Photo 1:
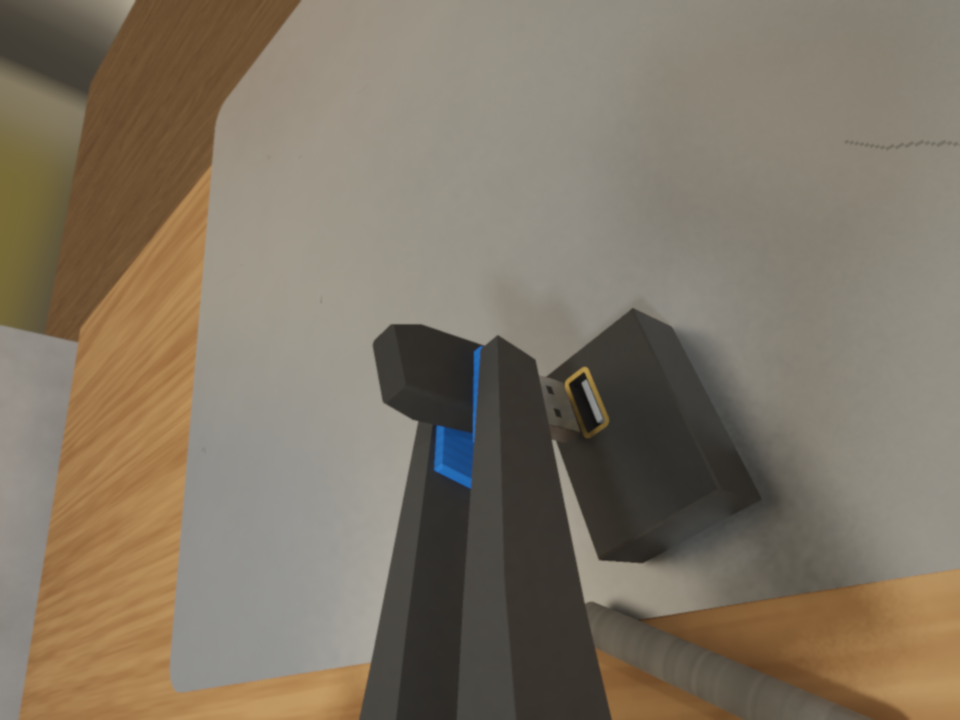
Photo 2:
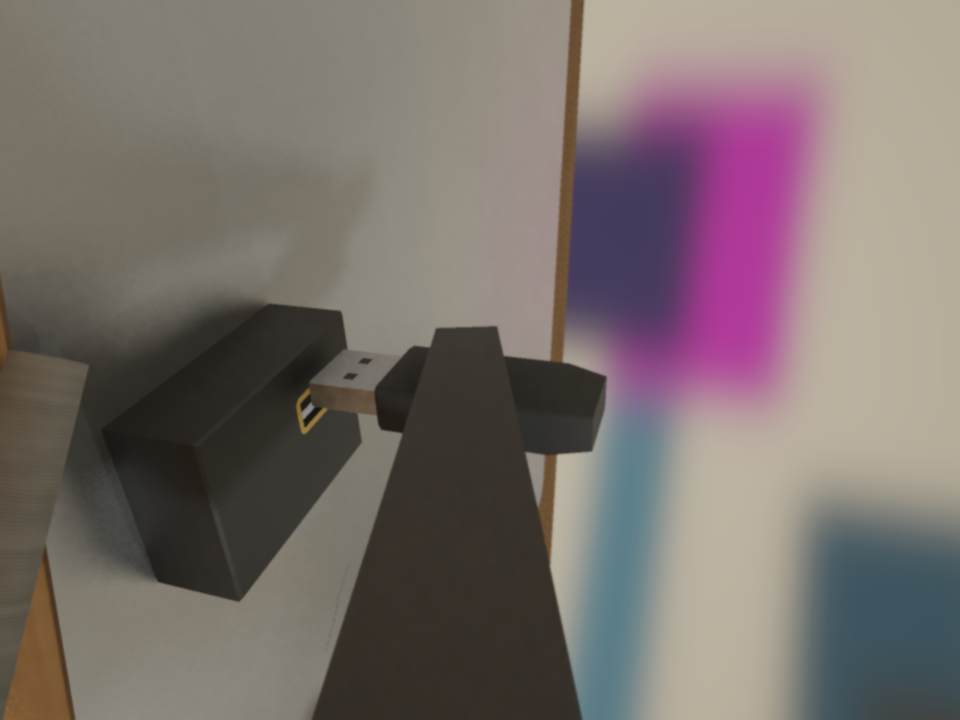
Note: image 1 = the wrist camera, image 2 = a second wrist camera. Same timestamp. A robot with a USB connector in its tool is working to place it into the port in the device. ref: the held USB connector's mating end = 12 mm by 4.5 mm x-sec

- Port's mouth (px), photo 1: (586, 402)
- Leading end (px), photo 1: (564, 412)
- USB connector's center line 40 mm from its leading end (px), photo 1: (408, 368)
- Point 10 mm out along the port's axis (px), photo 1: (553, 392)
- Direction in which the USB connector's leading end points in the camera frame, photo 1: [0.72, 0.23, 0.65]
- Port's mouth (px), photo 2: (320, 396)
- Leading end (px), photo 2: (327, 376)
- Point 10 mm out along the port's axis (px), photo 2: (375, 404)
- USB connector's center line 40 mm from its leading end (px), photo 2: (571, 408)
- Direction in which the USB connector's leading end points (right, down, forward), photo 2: [-0.95, -0.11, 0.28]
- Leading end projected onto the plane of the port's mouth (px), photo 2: (315, 375)
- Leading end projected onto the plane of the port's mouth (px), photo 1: (571, 414)

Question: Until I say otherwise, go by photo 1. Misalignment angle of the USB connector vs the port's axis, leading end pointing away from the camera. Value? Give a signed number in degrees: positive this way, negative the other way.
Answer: 0

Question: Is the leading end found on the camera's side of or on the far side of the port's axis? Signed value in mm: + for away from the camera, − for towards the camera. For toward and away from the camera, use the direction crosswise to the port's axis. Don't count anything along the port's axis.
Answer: 2.8

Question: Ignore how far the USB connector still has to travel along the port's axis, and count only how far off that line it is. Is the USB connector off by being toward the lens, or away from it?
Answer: Away from the lens, 2.8 mm.

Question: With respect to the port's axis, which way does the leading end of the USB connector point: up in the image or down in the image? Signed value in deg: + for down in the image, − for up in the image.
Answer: 0

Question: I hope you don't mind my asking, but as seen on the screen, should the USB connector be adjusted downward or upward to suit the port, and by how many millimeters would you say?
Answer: Upward, 3.2 mm

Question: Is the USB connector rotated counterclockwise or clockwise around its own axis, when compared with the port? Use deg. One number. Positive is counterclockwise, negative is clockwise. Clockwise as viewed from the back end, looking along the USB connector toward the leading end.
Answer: -2

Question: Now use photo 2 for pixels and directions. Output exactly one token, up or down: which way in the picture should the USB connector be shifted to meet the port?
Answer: down

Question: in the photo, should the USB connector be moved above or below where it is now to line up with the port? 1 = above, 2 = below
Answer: 2
